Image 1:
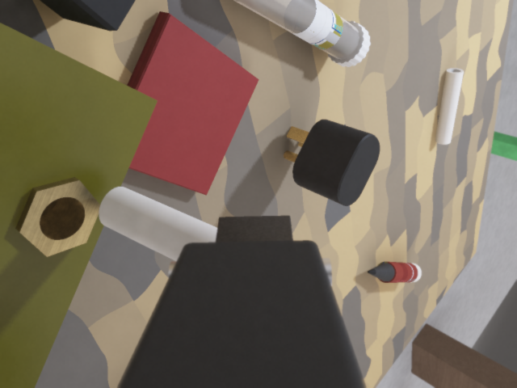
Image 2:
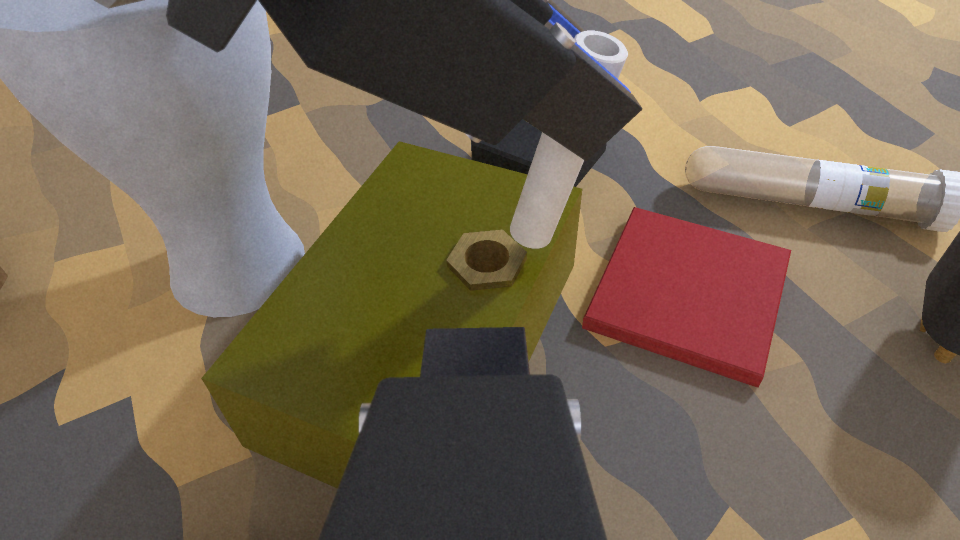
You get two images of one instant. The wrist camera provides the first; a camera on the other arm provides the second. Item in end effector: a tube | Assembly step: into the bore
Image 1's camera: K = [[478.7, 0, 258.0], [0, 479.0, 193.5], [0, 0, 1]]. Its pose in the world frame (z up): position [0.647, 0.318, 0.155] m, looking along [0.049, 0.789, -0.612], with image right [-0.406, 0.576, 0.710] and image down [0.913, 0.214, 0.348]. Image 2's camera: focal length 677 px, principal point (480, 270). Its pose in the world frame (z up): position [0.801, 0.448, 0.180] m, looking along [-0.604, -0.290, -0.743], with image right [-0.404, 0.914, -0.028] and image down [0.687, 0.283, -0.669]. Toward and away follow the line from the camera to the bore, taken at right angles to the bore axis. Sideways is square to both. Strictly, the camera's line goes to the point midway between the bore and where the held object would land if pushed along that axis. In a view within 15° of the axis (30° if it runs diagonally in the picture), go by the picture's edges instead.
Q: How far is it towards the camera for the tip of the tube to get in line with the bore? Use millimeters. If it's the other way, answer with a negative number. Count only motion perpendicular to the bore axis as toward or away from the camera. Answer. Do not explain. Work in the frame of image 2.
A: 3.7
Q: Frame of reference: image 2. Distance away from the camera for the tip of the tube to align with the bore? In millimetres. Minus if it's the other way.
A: -3.7
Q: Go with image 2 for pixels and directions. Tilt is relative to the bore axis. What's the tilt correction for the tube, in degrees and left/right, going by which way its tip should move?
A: 13° right
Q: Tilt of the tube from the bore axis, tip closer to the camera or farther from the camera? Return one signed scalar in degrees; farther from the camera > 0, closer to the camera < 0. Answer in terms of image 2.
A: 1
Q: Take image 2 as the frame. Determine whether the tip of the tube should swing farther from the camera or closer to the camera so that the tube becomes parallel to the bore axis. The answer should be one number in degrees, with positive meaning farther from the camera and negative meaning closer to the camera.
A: -1
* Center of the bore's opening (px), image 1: (63, 218)
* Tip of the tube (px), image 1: (115, 206)
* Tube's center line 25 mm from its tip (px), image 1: (184, 238)
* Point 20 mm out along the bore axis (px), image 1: (100, 249)
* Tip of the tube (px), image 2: (530, 232)
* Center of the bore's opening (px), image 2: (486, 256)
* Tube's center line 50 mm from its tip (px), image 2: (587, 82)
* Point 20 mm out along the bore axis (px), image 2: (485, 204)
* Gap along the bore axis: 5.9 mm
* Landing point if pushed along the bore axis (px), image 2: (530, 246)
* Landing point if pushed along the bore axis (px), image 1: (105, 199)
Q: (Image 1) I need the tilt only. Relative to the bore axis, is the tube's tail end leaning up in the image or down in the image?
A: Up
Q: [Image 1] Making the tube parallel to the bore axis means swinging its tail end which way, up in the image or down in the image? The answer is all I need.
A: Down
